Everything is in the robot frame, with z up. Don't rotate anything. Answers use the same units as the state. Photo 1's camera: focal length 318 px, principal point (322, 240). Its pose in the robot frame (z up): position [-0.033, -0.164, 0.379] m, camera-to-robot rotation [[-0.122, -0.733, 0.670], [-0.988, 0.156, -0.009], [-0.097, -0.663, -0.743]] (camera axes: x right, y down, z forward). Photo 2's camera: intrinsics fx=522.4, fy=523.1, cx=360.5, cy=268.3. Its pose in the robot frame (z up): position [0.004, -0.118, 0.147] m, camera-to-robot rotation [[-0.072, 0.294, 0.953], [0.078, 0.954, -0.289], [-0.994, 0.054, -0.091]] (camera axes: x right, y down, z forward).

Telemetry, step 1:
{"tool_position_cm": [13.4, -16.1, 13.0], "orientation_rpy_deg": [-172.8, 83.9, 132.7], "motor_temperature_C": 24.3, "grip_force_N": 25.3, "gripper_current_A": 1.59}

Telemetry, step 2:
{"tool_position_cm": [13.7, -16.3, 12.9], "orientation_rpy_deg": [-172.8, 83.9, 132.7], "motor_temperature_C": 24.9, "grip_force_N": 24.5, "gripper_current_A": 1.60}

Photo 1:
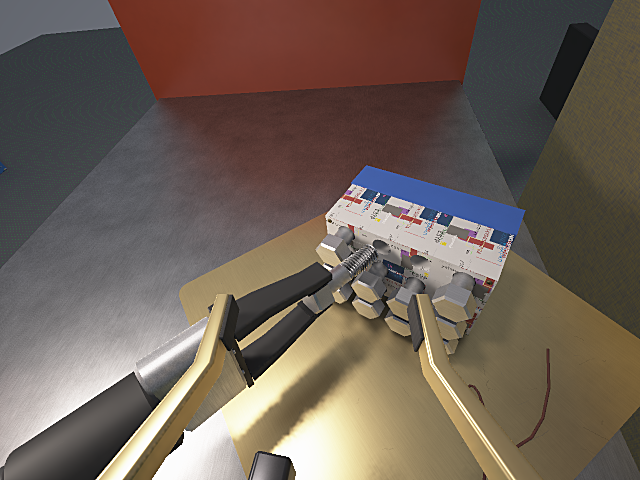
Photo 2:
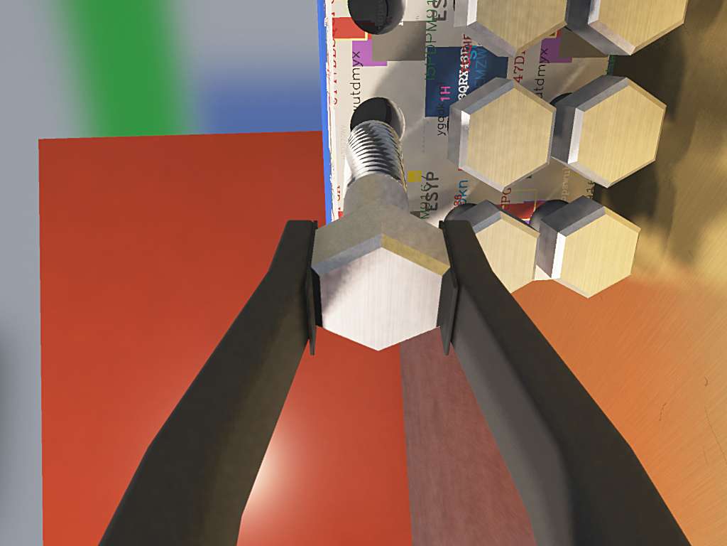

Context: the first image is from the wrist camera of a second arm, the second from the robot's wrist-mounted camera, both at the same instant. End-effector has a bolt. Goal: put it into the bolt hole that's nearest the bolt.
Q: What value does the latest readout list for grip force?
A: 24.5 N

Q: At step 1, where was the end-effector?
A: [13.4, -16.1, 13.0]

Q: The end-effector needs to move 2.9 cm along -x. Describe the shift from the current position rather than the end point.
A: [-2.9, 0.0, 0.0]
